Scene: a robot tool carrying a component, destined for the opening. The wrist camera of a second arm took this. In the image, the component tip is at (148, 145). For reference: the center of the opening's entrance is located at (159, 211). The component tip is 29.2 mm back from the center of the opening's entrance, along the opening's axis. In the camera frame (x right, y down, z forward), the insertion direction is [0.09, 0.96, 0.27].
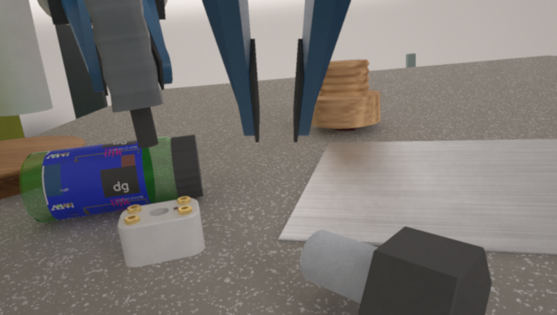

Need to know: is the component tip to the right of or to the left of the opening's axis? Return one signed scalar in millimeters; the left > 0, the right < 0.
-0.5
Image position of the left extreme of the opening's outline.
(149, 213)
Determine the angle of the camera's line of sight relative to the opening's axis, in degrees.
68.5 degrees
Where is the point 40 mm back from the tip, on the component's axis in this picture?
(121, 27)
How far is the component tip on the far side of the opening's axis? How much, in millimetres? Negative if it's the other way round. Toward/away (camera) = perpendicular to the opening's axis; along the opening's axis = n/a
-9.8
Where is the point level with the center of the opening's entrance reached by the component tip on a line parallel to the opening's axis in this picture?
(162, 221)
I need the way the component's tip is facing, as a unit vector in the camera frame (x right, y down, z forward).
[0.13, 0.95, 0.29]
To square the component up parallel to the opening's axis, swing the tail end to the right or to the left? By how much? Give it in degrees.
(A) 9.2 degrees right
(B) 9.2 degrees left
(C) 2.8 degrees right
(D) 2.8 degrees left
C
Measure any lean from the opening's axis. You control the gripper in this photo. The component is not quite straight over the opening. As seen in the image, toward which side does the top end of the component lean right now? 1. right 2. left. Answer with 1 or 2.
2
